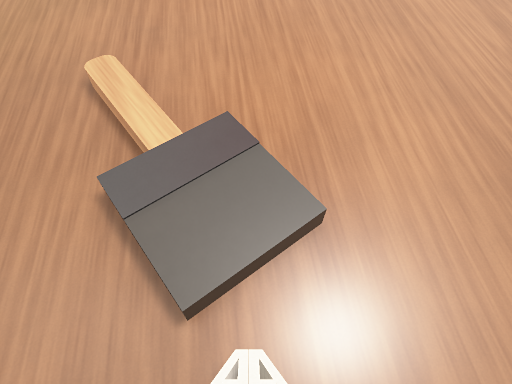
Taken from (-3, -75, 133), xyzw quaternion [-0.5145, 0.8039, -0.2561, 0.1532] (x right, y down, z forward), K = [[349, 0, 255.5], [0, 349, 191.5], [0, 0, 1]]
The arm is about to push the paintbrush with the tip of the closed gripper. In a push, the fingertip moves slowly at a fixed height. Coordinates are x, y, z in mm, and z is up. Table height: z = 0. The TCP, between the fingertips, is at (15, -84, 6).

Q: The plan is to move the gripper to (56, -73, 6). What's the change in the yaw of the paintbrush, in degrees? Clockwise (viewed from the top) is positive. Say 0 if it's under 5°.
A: 8

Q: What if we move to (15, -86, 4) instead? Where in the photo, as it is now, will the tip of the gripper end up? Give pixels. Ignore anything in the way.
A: (256, 358)

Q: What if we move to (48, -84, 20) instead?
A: (209, 259)
